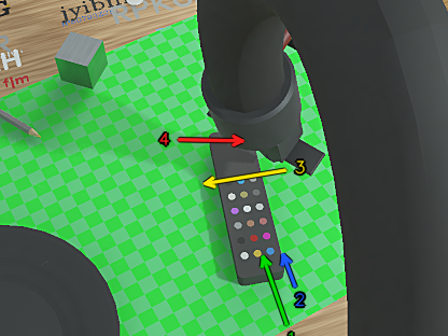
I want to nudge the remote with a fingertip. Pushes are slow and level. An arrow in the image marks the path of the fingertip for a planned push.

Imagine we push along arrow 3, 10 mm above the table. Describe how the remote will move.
It slides, and turns counterclockwise by about 40° (seen from above).
